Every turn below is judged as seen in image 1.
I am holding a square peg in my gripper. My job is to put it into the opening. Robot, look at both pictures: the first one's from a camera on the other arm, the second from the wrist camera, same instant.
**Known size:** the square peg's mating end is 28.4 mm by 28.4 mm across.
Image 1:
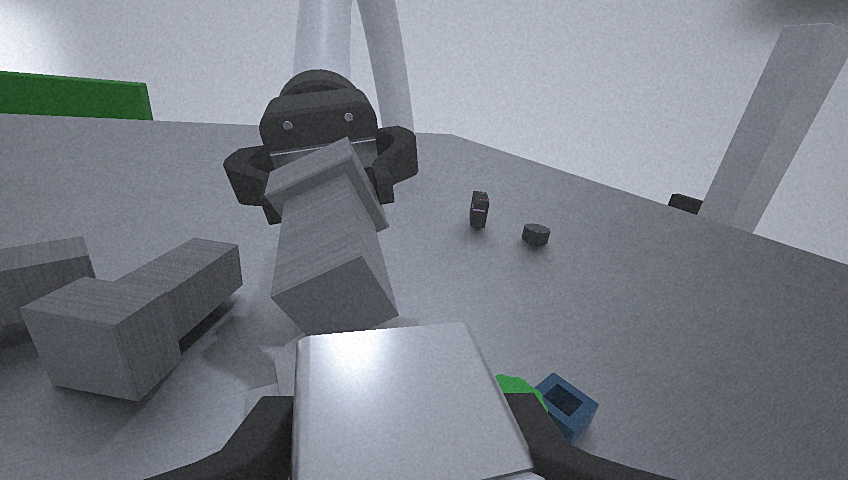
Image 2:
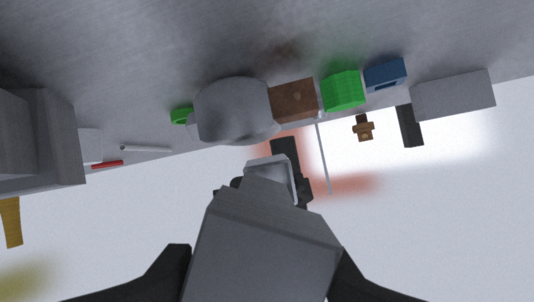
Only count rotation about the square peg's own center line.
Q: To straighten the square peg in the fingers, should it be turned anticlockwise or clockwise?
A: Clockwise
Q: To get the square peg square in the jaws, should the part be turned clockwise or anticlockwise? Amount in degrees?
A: 16 degrees clockwise
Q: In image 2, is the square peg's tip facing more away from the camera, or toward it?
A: Away
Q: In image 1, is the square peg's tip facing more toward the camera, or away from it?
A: Toward
